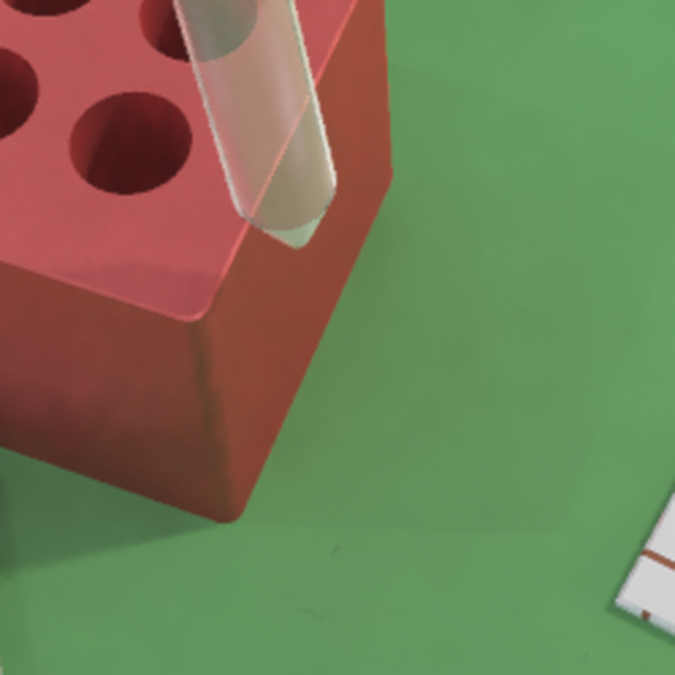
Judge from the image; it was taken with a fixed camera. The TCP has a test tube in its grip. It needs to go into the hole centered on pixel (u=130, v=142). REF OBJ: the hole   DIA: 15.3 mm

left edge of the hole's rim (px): (69, 152)
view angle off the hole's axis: 34 degrees
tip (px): (297, 236)
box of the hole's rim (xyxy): [68, 91, 192, 194]

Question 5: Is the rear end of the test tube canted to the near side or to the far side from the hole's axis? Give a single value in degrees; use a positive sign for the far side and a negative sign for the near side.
+2

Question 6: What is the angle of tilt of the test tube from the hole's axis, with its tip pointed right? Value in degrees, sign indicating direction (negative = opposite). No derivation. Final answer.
+5

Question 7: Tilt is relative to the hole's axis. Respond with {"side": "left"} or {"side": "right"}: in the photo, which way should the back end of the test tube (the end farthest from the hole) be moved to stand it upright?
{"side": "right"}
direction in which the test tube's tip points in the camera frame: [0.11, 0.61, 0.79]
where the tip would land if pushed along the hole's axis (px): (301, 272)

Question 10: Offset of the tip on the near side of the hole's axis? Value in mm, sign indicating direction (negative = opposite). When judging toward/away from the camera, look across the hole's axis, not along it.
+22.3
